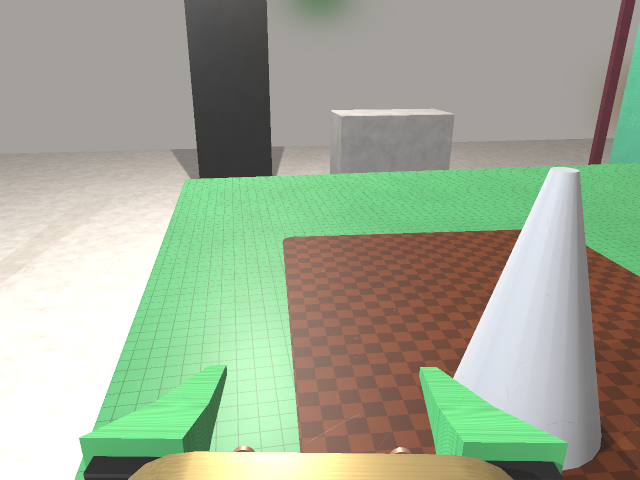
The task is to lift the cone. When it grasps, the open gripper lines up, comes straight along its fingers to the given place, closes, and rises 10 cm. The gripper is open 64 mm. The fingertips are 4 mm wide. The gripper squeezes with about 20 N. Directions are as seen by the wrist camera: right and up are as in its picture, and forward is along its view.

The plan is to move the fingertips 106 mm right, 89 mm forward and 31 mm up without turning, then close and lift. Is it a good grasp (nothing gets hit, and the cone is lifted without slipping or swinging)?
Yes

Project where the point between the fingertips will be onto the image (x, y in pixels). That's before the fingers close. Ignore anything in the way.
(525, 262)

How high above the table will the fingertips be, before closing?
81 mm
